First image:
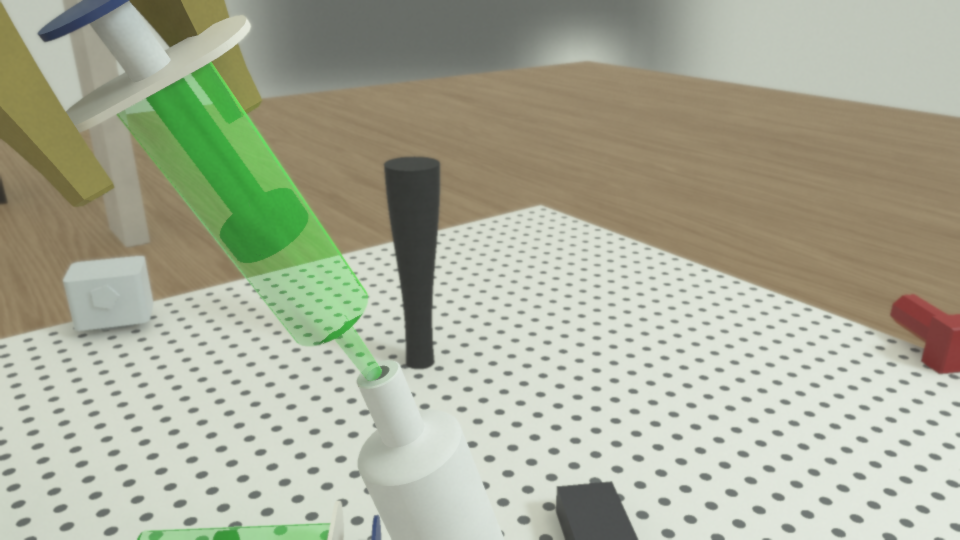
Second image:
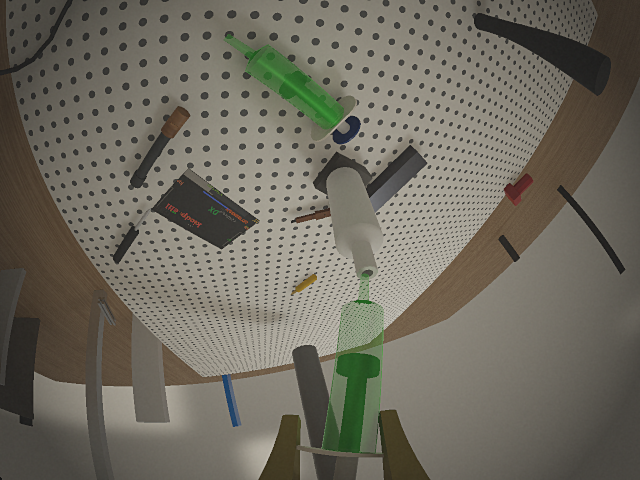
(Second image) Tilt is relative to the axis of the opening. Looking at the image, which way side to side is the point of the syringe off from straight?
Right
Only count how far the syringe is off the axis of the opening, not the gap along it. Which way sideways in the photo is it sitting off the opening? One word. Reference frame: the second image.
left
